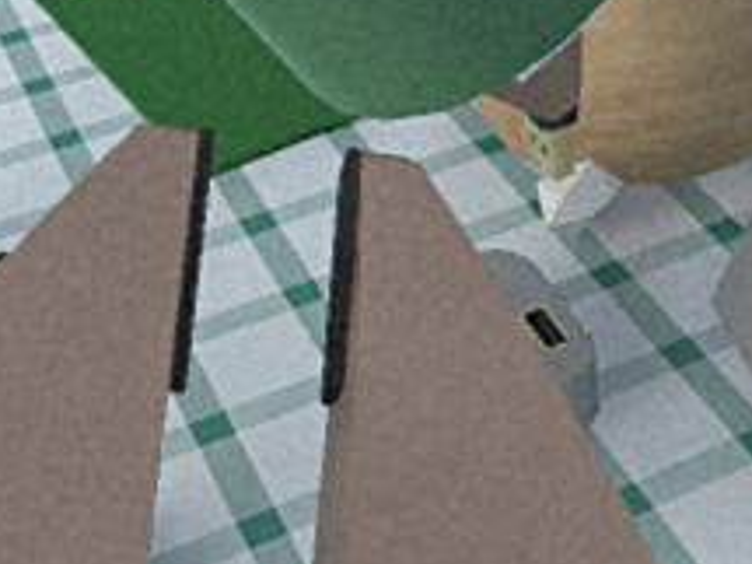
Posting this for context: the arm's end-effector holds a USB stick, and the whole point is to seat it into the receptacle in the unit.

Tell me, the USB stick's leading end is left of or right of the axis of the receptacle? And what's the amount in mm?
right, 4 mm
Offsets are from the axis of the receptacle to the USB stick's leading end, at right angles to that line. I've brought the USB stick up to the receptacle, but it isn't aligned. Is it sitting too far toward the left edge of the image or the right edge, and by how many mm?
The right edge, 4 mm
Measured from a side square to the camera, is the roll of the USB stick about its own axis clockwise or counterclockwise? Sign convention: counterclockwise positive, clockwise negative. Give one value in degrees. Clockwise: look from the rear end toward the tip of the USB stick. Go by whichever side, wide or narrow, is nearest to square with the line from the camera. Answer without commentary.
24
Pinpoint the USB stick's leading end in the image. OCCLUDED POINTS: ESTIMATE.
(551, 164)
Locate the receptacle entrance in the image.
(544, 328)
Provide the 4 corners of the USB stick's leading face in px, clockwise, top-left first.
(526, 152), (547, 145), (575, 175), (554, 183)
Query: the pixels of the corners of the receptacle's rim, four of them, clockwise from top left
(521, 315), (542, 307), (568, 341), (546, 349)
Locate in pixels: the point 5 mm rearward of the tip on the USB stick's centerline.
(549, 142)
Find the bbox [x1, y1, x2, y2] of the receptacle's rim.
[521, 307, 568, 349]
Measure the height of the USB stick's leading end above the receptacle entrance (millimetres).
40 mm
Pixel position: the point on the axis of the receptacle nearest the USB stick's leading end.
(529, 170)
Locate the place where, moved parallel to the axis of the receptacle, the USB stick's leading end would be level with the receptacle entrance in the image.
(564, 321)
